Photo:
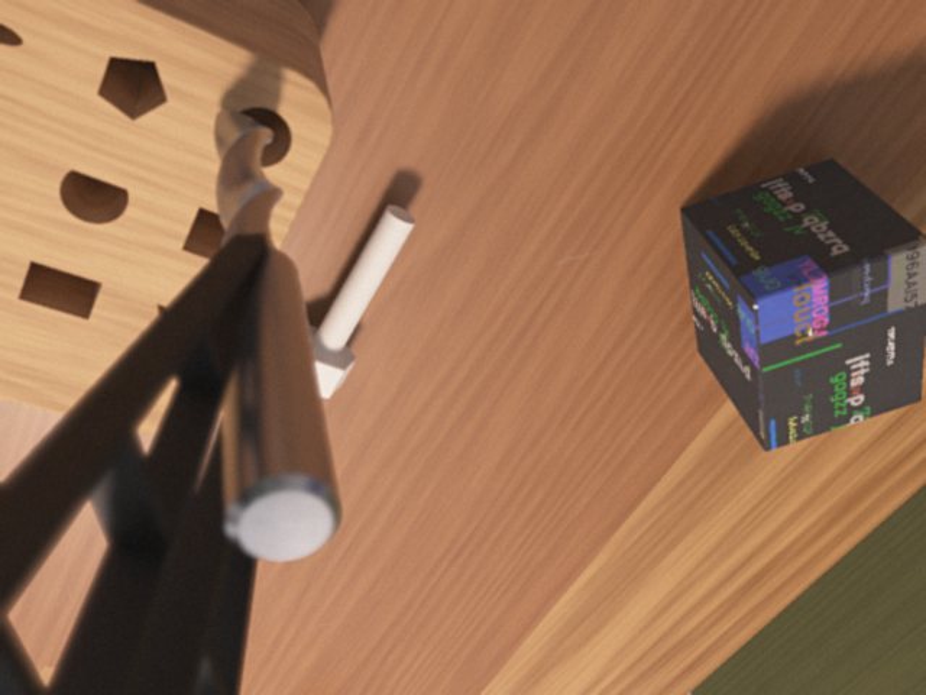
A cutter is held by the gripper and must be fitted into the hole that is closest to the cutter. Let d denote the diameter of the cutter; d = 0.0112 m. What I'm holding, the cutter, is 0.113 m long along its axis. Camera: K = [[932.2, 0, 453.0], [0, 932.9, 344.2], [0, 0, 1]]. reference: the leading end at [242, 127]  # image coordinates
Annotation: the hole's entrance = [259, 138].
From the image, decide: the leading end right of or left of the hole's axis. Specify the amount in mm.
Left, 3 mm
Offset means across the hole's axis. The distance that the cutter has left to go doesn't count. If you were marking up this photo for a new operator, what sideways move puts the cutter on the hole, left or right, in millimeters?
Right, 3 mm
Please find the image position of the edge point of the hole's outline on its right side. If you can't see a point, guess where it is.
[292, 139]
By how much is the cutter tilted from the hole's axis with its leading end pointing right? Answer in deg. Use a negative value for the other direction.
-2
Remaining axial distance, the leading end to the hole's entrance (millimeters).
2 mm
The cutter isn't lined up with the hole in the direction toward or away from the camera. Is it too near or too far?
Too near
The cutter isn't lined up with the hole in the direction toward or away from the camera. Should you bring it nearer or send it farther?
Farther
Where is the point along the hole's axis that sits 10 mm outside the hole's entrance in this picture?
[260, 159]
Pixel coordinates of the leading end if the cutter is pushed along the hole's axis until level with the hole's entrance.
[242, 123]
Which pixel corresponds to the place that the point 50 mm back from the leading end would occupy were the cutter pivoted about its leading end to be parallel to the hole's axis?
[243, 255]
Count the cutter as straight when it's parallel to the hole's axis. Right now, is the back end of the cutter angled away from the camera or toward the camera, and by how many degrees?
Toward the camera, 3 degrees
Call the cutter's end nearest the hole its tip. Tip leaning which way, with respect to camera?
Away from the camera.
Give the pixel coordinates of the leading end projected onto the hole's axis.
[259, 142]
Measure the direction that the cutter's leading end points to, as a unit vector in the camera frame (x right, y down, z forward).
[-0.22, -0.53, 0.82]
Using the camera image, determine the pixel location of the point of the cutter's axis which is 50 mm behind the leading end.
[254, 239]
